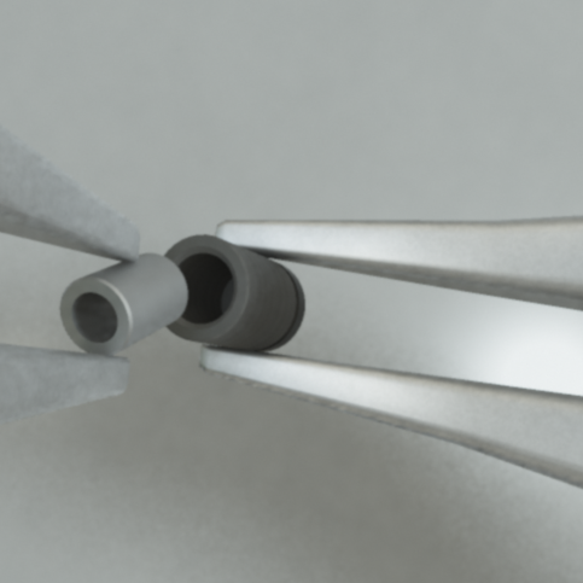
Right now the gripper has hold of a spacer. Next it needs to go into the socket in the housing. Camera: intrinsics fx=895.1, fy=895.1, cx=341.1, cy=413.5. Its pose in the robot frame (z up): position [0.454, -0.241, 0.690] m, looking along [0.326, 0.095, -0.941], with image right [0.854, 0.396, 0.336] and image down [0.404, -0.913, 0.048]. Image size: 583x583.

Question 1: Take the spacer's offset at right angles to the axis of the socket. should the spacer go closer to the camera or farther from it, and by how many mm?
closer to the camera, 1.1 mm
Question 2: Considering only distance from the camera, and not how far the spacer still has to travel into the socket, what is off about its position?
It is too far from the camera
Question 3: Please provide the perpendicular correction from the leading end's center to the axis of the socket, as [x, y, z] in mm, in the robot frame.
[0.4, 2.4, 0.9]
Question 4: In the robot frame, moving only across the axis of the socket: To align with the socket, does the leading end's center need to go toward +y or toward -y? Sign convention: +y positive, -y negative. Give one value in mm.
2.4
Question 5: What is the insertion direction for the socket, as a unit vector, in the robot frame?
[0.57, 0.21, -0.79]
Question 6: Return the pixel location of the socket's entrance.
[199, 287]
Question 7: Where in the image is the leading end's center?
[154, 289]
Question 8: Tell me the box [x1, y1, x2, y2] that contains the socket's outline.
[166, 251, 231, 323]
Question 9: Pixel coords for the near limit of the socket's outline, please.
[230, 296]
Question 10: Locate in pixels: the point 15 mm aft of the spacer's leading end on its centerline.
[106, 312]
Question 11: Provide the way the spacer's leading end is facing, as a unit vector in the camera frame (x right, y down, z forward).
[0.30, -0.35, 0.89]
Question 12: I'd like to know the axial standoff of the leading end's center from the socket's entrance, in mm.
13.2 mm
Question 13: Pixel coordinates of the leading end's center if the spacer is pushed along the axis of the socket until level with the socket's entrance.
[190, 298]
